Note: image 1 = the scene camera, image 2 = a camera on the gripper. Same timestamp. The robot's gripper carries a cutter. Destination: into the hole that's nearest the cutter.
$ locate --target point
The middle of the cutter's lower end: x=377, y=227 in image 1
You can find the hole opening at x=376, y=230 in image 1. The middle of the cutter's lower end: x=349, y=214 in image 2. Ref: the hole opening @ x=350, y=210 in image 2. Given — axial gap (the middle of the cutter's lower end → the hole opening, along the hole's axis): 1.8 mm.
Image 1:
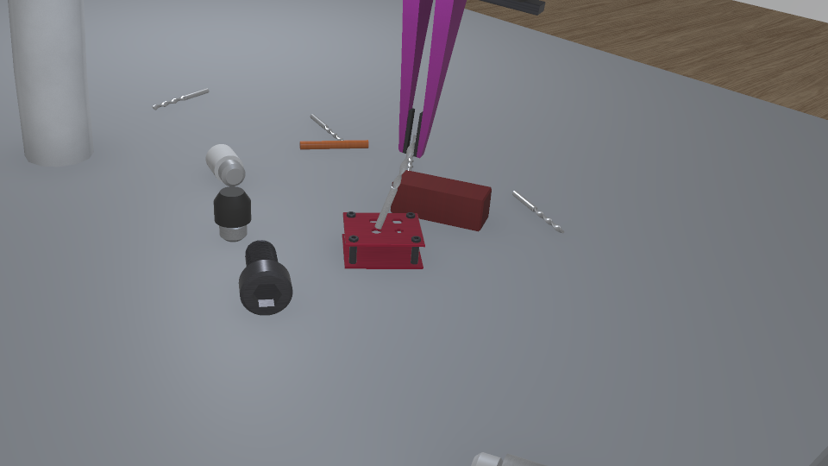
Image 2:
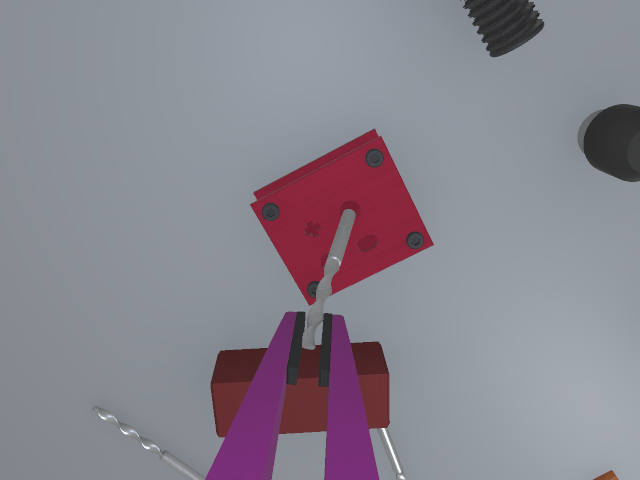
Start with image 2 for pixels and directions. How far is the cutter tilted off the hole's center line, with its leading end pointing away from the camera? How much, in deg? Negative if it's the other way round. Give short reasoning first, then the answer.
Leading end at x=349, y=214
50 mm back along its center line: x=320, y=302
If it were straight, that would be at x=365, y=266
The difference has a component of 26.4 px away from the camera
At about 3.25 px/mm, that's 26.4 / 3.25 = 8.1 mm
Its tail end leans asin(8.1 / 50) = 9° that way, so its leading end points towards the camera
Final answer: -9

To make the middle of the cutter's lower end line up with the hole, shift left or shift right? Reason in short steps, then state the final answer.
Leading end at x=349, y=214, hole at x=350, y=210
Gap along the axis ≈ 1.8 mm
Pushed straight in, it lands at x=348, y=212
Its miss has a component of 2.0 px left
Scale that way ≈ 2.78 px/mm
Offset = 2.0 / 2.78 = 0.7 mm
Final answer: Right

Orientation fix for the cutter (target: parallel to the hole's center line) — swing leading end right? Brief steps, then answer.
Leading end at x=349, y=214
50 mm back along its center line: x=320, y=302
If it were straight, that would be at x=365, y=266
The difference has a component of 54.6 px left
At about 3.54 px/mm, that's 54.6 / 3.54 = 15.4 mm
Its tail end leans asin(15.4 / 50) = 18° that way, so its leading end points right
Final answer: No
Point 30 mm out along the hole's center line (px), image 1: x=378, y=190
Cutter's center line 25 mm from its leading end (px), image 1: x=391, y=194
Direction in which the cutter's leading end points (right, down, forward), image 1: [-0.38, 0.87, 0.30]
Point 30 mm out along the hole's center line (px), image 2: x=358, y=237
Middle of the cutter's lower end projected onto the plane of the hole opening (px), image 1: x=377, y=230

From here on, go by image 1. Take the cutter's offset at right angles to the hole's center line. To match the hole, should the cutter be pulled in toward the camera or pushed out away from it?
Pulled in

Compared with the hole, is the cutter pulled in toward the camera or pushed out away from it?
Pushed out
